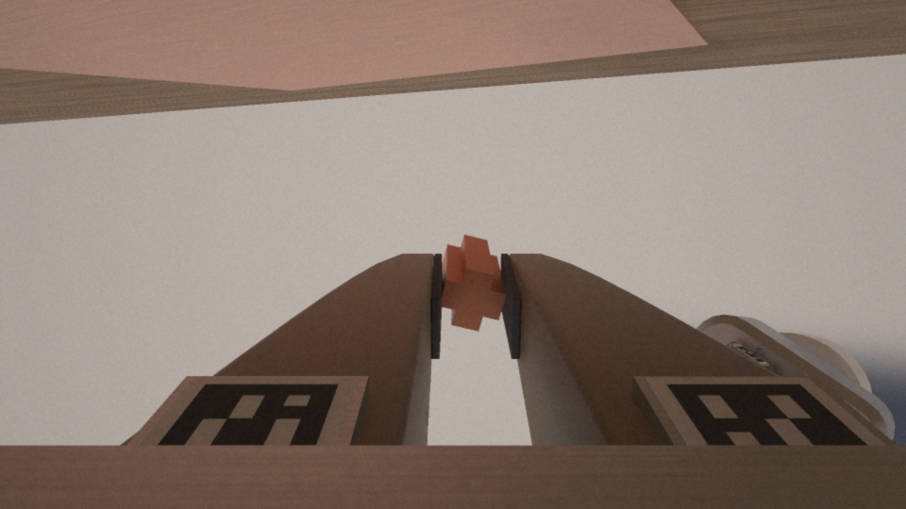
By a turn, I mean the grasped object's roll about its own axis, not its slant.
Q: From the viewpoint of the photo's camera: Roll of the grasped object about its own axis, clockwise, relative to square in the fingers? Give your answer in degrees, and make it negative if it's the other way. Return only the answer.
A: 14.1
